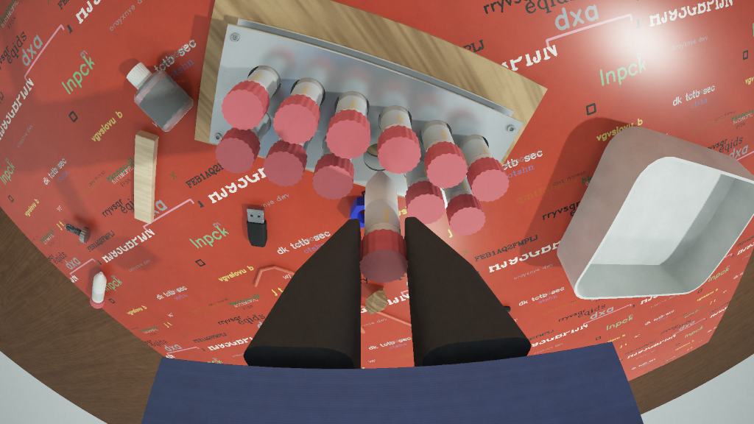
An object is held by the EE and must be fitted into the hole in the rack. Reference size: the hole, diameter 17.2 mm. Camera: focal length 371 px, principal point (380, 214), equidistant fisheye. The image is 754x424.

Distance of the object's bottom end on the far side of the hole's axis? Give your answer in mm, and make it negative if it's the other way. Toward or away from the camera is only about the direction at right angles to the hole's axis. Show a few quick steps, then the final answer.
Leading end at (380, 173), hole at (379, 157)
Gap along the axis ≈ 14.4 mm
Pushed straight in, it lands at (379, 159)
Its miss has a component of 1.6 px to the far side
Scale that way ≈ 1.63 px/mm
Offset = 1.6 / 1.63 = 1.0 mm
=> +1.0
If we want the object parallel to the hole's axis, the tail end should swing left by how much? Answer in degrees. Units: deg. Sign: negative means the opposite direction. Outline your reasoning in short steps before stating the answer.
Leading end at (380, 173)
50 mm back along its center line: (382, 242)
If it were straight, that would be at (382, 242)
The difference has a component of 0.2 px right
At about 2.55 px/mm, that's 0.2 / 2.55 = 0.1 mm
Its tail end leans asin(0.1 / 50) = 0° that way
=> 0
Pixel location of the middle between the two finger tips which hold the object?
(382, 230)
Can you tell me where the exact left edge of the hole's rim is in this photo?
(363, 158)
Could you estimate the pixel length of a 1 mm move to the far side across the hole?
1.6
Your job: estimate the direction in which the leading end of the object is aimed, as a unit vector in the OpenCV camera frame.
[-0.02, -0.63, 0.78]
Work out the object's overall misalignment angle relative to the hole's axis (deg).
0°
